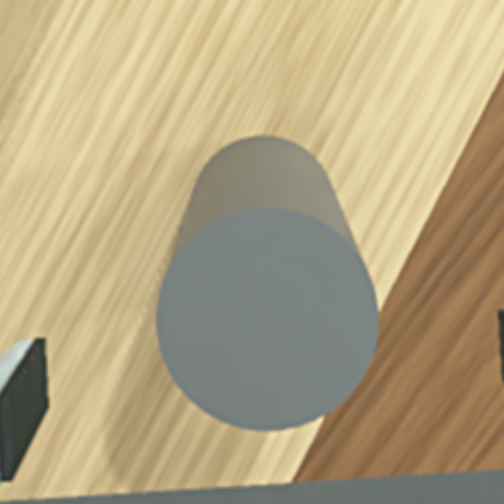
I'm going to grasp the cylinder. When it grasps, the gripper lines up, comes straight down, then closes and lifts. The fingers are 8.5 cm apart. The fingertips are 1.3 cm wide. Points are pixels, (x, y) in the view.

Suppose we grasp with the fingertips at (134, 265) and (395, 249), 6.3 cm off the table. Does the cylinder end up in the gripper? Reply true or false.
true
